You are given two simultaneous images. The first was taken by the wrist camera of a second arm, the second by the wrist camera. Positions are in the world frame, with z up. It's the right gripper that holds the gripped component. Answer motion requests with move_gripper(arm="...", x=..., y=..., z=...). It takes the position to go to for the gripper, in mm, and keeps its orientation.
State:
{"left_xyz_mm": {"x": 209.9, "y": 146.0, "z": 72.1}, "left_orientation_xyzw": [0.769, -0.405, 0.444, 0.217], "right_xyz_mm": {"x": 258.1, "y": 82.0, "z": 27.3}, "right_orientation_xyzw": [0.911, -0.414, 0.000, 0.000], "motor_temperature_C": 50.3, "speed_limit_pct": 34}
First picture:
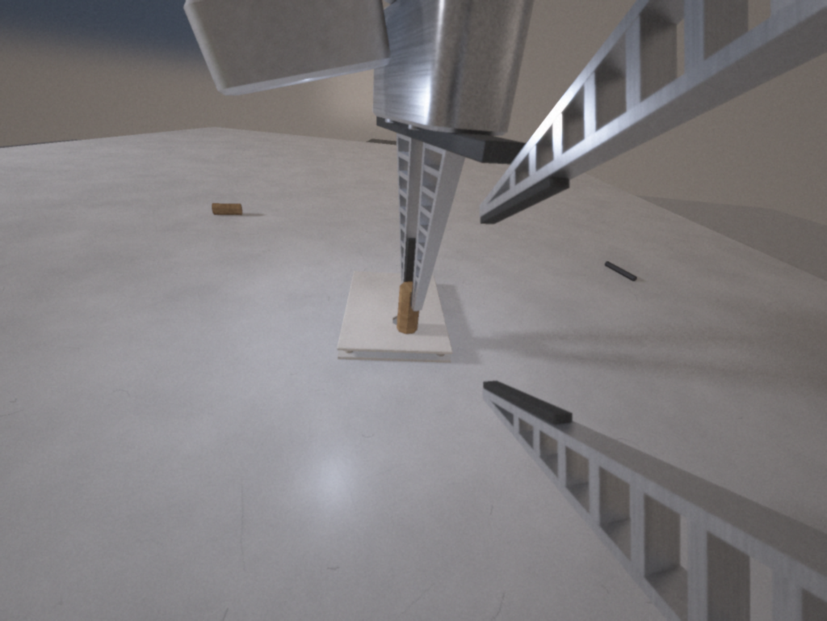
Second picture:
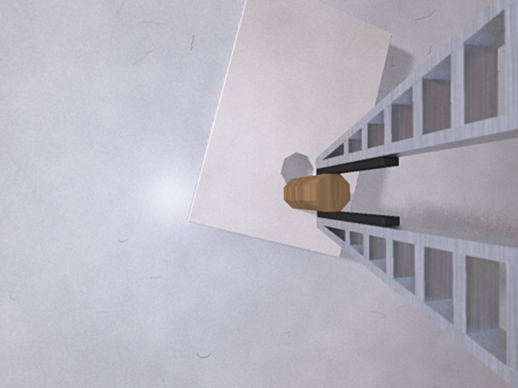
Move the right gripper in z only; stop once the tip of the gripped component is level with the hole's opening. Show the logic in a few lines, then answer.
Now at {"x": 258.1, "y": 82.0, "z": 27.3}
Move by {"x": 0.0, "y": 0.0, "z": -0.2}
x: 258.1 + 0.0 = 258.1
y: 82.0 + 0.0 = 82.0
z: 27.3 - 0.2 = 27.1
=> move_gripper(arm="right", x=258.1, y=82.0, z=27.1)
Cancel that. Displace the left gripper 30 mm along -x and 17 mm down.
move_gripper(arm="left", x=179.9, y=146.0, z=55.1)
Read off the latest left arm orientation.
[0.769, -0.405, 0.444, 0.217]
